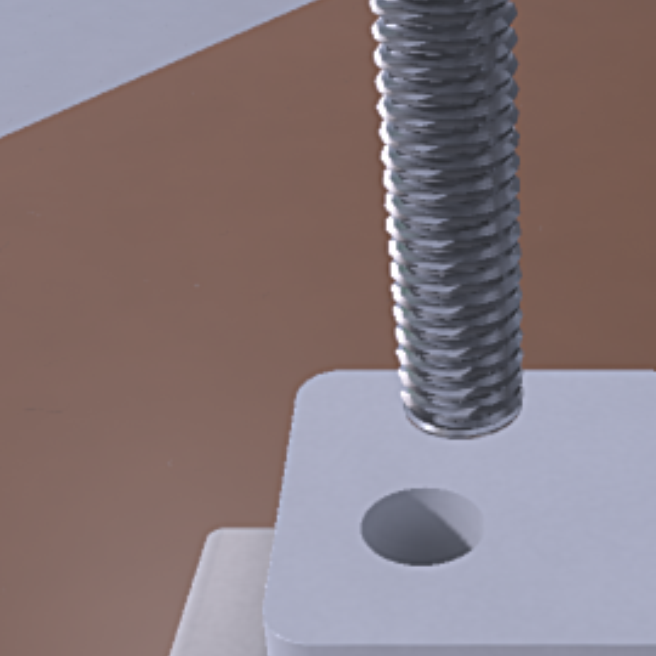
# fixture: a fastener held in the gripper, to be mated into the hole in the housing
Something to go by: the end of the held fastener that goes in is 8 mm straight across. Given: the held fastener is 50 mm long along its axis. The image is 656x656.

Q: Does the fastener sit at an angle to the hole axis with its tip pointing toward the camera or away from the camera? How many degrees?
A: 0°
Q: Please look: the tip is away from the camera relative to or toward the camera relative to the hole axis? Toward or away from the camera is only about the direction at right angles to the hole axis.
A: Toward
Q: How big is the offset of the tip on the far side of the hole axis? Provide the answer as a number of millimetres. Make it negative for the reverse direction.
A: -2.8
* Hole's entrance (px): (423, 525)
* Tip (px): (463, 407)
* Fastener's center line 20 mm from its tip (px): (449, 113)
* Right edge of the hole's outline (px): (485, 524)
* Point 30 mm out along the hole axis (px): (408, 125)
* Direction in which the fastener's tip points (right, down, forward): [0.03, 0.75, 0.66]
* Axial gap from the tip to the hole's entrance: 12.0 mm
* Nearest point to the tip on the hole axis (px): (417, 383)
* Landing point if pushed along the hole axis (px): (465, 550)
